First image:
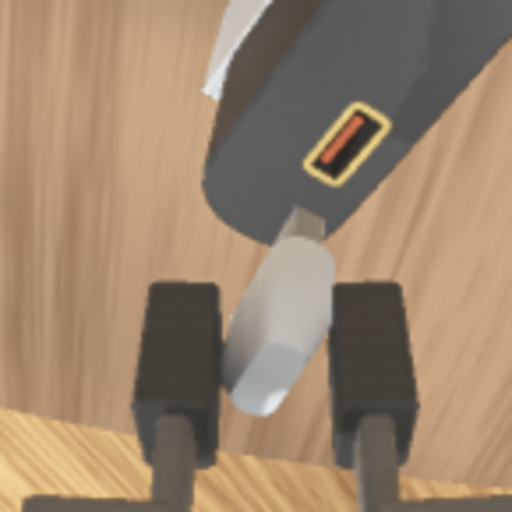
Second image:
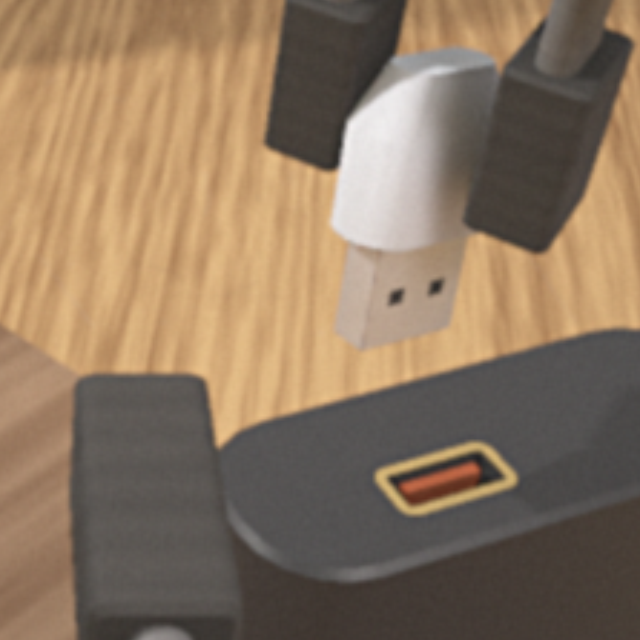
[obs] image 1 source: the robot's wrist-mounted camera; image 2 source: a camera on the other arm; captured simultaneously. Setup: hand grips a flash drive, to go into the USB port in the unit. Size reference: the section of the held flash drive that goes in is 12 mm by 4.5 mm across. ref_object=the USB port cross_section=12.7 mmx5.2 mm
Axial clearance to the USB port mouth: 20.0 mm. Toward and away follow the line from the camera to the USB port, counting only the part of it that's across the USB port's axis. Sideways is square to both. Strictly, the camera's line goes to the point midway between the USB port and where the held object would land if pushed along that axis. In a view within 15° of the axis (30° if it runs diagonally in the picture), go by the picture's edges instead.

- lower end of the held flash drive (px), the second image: [391, 330]
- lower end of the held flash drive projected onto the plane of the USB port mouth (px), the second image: [364, 471]
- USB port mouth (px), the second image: [446, 478]
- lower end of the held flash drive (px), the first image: [291, 245]
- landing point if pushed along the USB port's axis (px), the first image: [295, 166]
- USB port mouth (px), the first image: [346, 145]
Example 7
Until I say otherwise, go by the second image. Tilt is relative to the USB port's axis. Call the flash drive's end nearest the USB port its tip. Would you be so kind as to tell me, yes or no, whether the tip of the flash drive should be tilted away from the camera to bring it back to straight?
Yes
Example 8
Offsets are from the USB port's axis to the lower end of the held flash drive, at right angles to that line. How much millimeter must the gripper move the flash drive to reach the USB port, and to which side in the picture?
8.6 mm to the right
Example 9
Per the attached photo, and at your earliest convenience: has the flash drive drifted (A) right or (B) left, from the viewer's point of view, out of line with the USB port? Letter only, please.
B
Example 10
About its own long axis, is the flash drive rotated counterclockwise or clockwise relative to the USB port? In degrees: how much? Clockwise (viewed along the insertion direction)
counterclockwise, 7°
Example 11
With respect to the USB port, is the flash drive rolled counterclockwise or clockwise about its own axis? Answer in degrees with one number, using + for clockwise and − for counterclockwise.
-7
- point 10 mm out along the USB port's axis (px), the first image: [347, 181]
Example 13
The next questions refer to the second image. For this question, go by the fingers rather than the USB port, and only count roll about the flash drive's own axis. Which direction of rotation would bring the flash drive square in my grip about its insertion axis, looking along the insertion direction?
Counterclockwise
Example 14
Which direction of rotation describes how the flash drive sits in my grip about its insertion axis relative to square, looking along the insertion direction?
Clockwise
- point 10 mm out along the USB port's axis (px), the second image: [462, 410]
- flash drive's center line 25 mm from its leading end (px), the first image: [271, 355]
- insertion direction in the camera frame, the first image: [0.05, -0.58, 0.81]
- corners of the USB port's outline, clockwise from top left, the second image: [383, 477], [480, 448], [509, 479], [410, 509]
